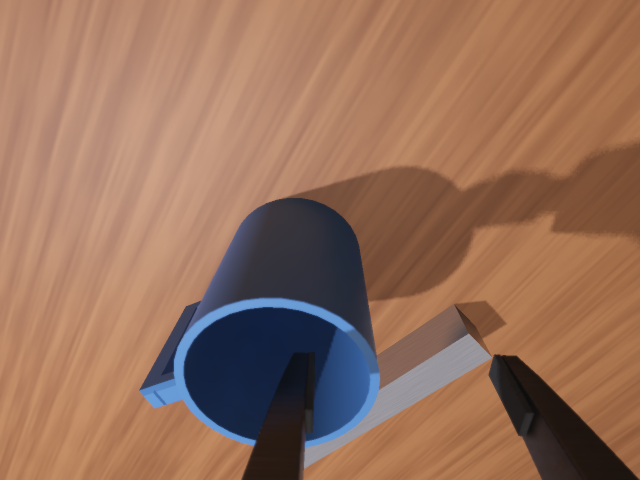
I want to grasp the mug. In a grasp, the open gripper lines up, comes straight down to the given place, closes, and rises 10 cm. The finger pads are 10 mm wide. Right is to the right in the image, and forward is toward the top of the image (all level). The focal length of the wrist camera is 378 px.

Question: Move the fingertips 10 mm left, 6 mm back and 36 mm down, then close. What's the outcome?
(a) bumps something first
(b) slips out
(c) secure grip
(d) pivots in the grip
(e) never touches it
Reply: c

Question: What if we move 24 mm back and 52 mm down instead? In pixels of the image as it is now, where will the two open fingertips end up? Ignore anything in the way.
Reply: (318, 322) and (442, 323)

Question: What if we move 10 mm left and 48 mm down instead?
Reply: (297, 287) and (430, 288)

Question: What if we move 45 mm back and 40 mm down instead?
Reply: (318, 370) and (442, 372)

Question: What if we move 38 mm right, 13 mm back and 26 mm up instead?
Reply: (433, 455) and (637, 458)
